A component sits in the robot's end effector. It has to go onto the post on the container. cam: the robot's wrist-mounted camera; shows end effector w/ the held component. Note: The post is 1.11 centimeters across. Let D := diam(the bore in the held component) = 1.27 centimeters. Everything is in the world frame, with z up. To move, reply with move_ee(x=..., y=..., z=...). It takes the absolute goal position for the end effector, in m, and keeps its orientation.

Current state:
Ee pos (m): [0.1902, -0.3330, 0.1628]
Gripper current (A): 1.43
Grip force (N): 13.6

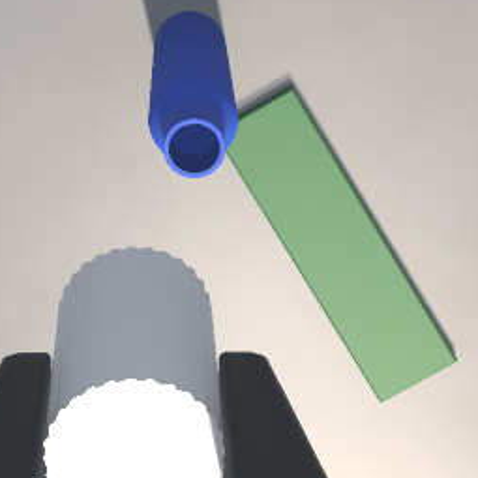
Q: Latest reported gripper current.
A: 1.43 A
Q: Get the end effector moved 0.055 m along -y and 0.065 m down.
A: move_ee(x=0.1902, y=-0.3880, z=0.0978)
